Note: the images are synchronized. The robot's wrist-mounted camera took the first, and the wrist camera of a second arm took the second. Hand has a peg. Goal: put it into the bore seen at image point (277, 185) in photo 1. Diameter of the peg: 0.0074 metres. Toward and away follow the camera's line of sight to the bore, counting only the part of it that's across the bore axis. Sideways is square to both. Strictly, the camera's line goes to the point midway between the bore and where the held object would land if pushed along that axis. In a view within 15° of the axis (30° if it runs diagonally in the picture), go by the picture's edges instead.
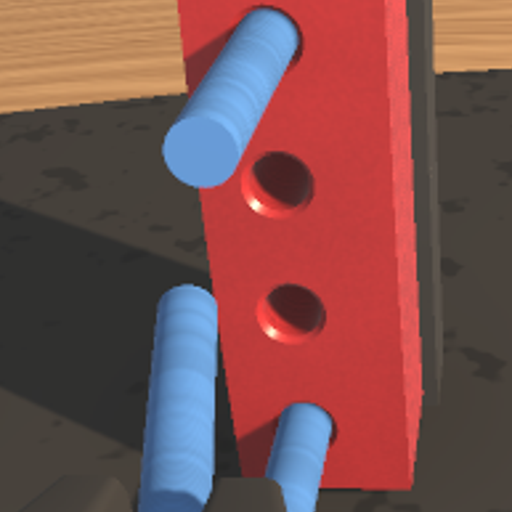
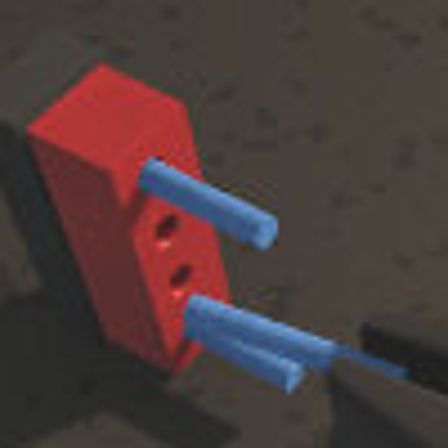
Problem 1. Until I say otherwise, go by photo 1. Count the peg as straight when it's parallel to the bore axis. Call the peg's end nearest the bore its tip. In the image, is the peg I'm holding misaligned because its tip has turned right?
No
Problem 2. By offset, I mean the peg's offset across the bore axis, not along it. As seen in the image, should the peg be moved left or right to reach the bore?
Right
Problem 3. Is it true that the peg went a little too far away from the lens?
Yes
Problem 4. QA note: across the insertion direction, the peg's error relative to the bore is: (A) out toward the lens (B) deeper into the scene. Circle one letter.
B
